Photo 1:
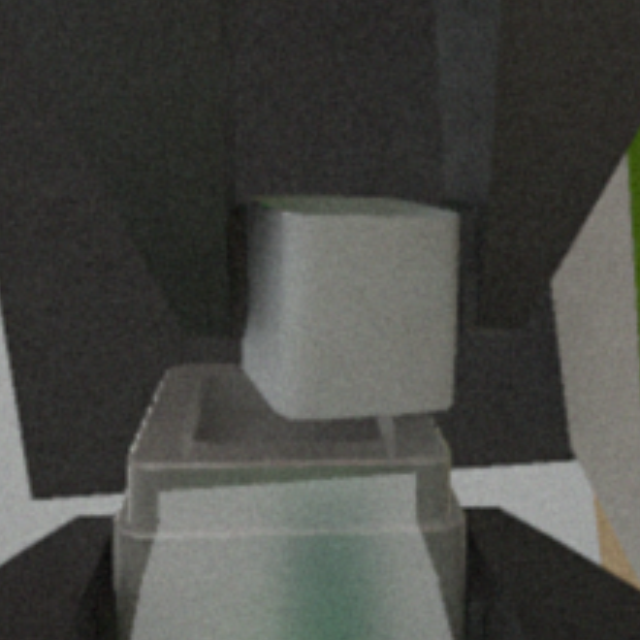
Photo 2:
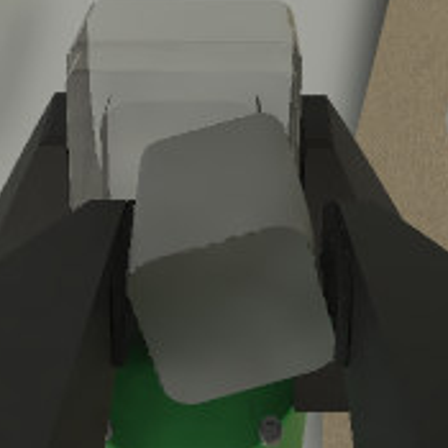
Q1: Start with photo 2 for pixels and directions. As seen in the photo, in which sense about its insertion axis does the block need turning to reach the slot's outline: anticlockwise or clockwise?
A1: clockwise
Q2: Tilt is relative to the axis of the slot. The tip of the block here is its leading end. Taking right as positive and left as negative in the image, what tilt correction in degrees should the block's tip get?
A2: 3°
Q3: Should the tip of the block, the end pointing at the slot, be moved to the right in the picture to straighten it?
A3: Yes
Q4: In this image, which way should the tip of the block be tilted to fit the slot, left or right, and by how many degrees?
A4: Right, 3 degrees
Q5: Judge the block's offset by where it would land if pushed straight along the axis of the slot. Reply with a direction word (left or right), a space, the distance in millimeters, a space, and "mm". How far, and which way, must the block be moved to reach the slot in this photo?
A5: left 7.2 mm
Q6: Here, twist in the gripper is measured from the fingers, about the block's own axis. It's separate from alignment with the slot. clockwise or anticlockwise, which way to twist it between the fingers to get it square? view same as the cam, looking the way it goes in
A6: clockwise
